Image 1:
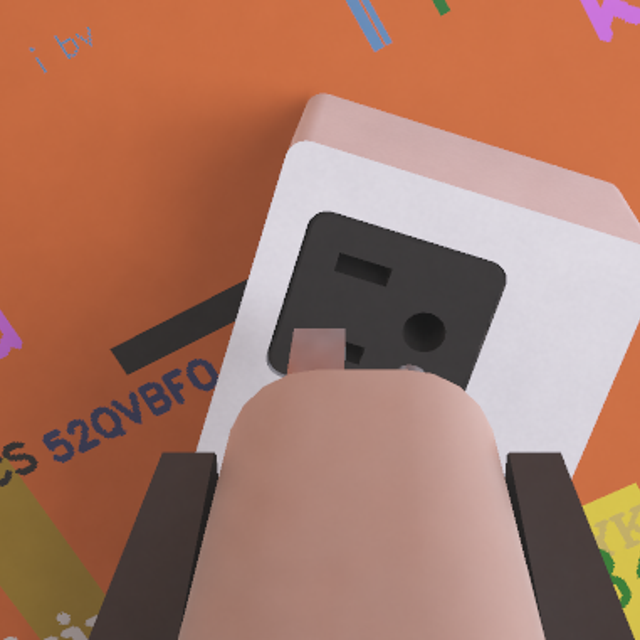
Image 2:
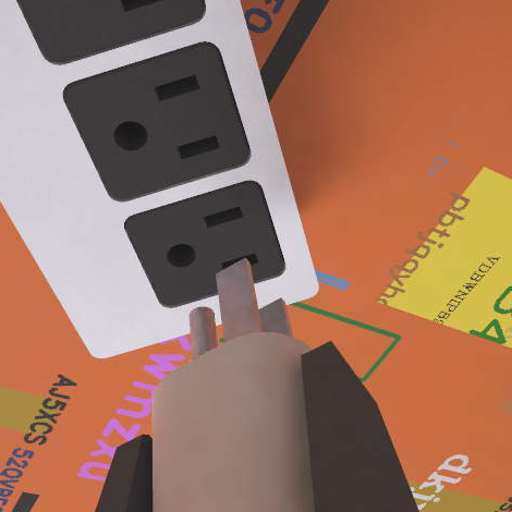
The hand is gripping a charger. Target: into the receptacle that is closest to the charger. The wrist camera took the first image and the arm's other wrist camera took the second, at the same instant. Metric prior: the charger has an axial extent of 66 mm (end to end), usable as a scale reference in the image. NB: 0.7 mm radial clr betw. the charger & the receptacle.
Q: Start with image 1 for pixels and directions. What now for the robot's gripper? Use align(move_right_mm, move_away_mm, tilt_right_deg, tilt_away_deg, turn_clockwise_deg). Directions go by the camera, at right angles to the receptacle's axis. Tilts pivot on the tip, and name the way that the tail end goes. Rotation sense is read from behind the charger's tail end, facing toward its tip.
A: align(2.4, 0.0, -2, 3, 17)
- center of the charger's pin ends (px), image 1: (361, 380)
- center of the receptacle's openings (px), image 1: (384, 320)
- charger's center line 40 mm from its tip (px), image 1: (361, 589)
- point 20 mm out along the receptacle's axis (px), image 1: (380, 392)
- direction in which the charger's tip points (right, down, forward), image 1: [0.00, -0.23, 0.97]
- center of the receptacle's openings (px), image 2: (208, 247)
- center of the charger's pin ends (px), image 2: (227, 299)
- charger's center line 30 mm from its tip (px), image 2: (247, 444)
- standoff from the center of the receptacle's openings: 17.5 mm
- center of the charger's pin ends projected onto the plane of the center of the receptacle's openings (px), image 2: (218, 242)
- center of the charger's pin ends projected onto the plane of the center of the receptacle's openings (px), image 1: (367, 318)
